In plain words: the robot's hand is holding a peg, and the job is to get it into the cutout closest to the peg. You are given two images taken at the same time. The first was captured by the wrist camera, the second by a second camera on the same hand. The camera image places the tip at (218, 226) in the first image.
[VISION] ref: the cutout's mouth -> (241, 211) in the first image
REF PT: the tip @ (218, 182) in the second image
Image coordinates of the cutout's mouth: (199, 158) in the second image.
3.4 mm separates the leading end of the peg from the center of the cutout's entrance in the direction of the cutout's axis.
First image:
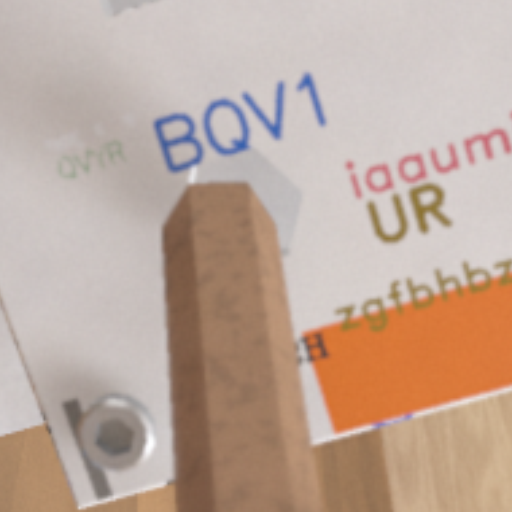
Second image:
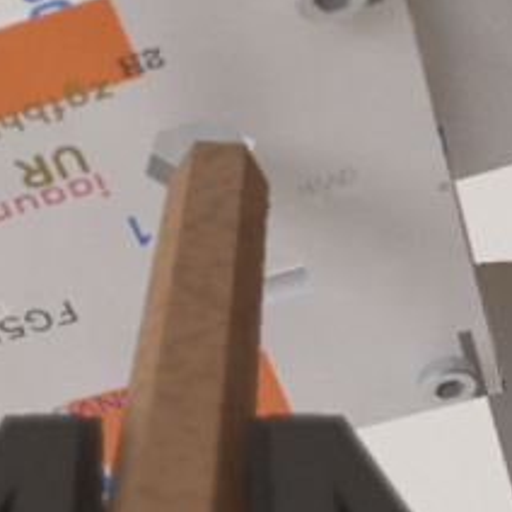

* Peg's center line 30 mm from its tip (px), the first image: (247, 492)
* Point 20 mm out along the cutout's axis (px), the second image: (225, 340)
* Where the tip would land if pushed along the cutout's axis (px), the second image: (214, 153)
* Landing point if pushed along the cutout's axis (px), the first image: (224, 216)
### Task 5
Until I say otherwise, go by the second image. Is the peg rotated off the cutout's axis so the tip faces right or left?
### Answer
Right
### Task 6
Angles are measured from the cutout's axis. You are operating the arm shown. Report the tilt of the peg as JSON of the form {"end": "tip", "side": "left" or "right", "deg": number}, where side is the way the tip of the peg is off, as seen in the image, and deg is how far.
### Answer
{"end": "tip", "side": "right", "deg": 7}
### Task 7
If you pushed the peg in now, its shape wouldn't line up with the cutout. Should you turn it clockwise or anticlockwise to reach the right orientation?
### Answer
Turn it anticlockwise.
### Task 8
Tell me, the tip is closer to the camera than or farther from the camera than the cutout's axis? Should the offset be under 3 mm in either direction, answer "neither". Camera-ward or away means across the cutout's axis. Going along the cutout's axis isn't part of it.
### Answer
neither
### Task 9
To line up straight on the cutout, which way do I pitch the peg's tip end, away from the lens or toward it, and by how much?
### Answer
Toward the lens, 20°
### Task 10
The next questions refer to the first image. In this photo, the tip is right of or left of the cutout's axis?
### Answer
Left
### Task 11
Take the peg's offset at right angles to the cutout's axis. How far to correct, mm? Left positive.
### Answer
-1.3 mm
